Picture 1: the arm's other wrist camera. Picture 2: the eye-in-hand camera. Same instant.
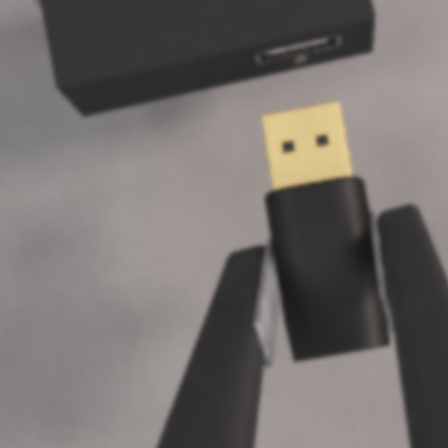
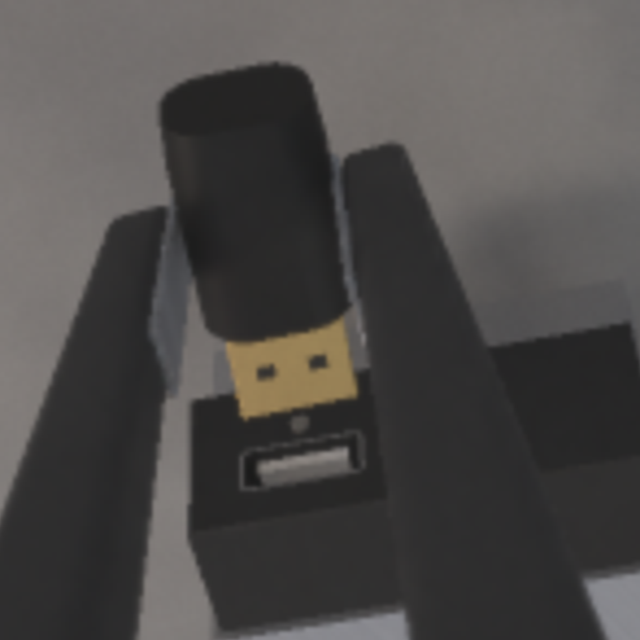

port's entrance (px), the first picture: (298, 49)
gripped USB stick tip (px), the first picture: (300, 110)
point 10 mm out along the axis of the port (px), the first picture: (312, 110)
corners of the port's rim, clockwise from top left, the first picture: (258, 54), (337, 36), (337, 45), (260, 62)
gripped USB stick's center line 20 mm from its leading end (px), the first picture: (322, 237)
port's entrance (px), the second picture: (301, 461)
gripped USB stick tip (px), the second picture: (298, 393)
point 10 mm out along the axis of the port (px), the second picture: (281, 393)
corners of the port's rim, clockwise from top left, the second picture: (244, 454), (358, 434), (360, 468), (244, 489)
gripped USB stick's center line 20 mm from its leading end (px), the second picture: (266, 243)
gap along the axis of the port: 10 mm
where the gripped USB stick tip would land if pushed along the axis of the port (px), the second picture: (317, 458)
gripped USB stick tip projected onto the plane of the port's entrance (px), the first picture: (287, 52)

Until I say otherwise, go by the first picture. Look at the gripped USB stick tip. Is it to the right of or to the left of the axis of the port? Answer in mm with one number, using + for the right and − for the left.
-2

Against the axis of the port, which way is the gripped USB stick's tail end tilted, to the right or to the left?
left

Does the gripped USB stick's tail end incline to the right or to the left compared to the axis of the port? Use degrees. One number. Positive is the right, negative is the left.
-3

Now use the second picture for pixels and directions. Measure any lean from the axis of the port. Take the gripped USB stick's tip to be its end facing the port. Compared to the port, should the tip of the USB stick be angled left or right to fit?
Right.
